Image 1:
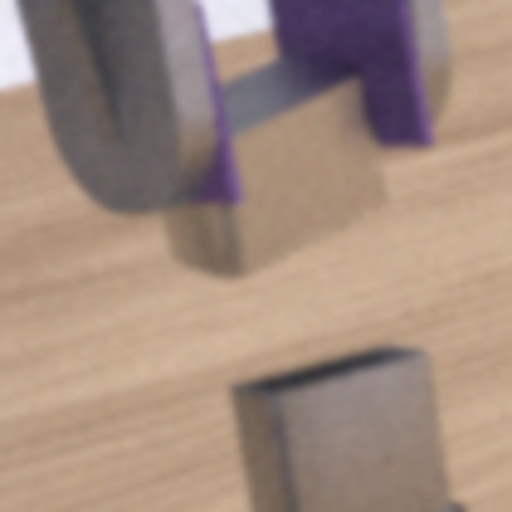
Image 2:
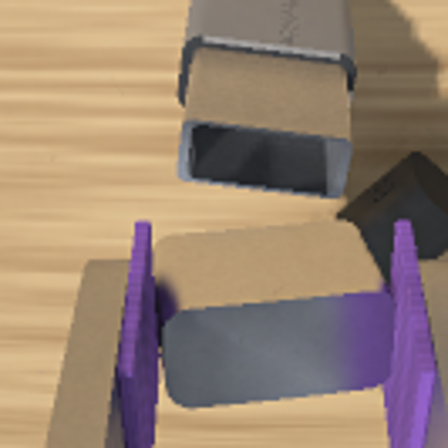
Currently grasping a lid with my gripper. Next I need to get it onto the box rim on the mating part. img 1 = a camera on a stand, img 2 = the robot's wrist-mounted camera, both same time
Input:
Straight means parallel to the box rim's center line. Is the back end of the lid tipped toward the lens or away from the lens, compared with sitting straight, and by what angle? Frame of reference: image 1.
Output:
Toward the lens, 14°
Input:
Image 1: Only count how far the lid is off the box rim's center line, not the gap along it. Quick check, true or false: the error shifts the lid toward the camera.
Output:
False
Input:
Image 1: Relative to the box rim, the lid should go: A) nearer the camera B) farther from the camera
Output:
A
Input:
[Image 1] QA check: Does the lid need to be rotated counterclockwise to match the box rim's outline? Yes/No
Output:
No
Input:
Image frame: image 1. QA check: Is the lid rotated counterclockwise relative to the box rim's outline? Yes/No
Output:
Yes
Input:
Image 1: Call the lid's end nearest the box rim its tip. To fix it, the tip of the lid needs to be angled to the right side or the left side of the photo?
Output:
It needs to be angled to the left side.
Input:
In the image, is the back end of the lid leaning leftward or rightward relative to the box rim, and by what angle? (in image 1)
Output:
Leftward, 2°
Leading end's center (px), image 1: (281, 229)
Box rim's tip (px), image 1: (330, 369)
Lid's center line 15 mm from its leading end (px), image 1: (256, 110)
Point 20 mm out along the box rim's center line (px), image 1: (302, 199)
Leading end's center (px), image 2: (256, 273)
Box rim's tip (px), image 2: (263, 160)
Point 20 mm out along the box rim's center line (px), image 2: (260, 261)
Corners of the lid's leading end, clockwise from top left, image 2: (148, 234), (360, 216), (357, 308), (153, 328)
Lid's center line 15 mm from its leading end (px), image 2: (279, 343)
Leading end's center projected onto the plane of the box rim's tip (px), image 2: (259, 193)
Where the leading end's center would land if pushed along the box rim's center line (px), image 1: (304, 365)
